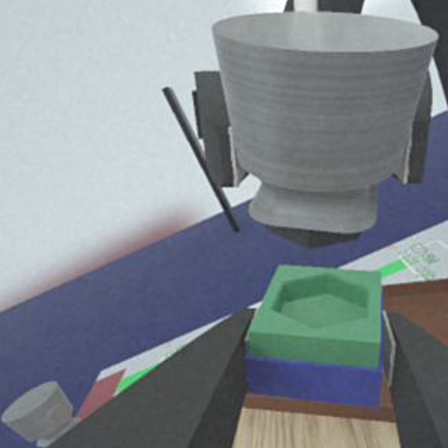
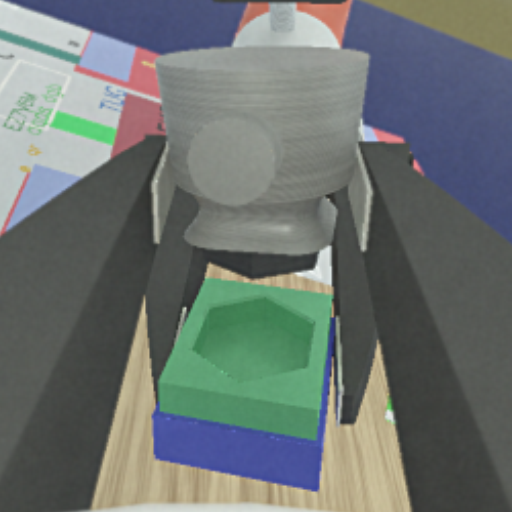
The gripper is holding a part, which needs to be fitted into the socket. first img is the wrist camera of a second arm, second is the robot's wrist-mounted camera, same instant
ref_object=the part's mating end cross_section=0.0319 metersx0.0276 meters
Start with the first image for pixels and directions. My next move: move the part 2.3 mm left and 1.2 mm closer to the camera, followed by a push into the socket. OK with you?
No. That move goes the wrong way. Swing the part's back end 2 degrees left and 9 degrees farther from the camera, pivoting on its tip. Move the part 2.3 mm right and 1.2 mm closer to the camera. Then push it straight in.
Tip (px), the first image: [315, 221]
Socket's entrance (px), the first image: [322, 298]
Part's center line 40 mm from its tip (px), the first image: [322, 73]
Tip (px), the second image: [264, 252]
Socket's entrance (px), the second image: [254, 333]
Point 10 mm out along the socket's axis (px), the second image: [254, 302]
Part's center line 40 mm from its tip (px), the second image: [262, 95]
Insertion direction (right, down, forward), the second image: [-0.01, 0.94, 0.35]
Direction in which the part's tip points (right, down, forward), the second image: [0.02, 0.98, 0.20]
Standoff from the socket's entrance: 26.3 mm
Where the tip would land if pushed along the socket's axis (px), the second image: [262, 337]
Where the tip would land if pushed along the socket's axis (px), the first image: [315, 296]
